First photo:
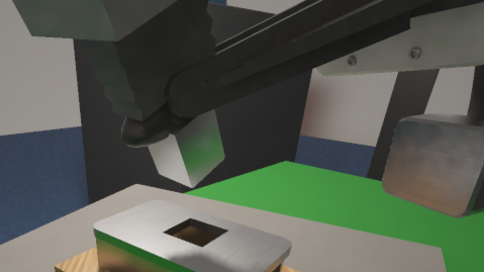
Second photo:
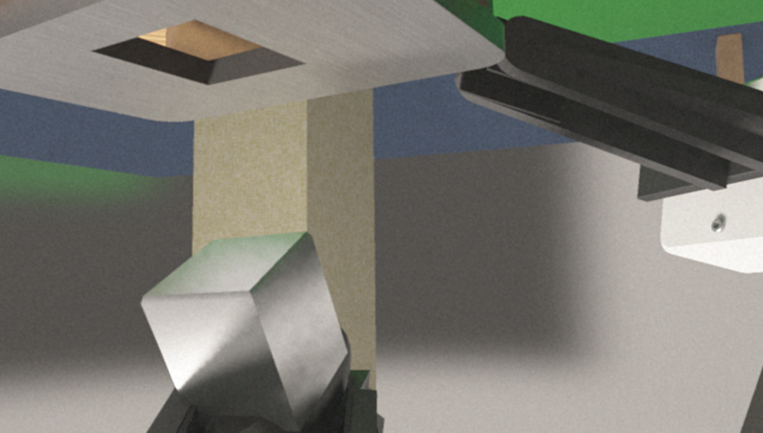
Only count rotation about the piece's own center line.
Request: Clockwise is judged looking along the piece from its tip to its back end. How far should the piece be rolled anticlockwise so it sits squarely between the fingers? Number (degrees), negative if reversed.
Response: 19
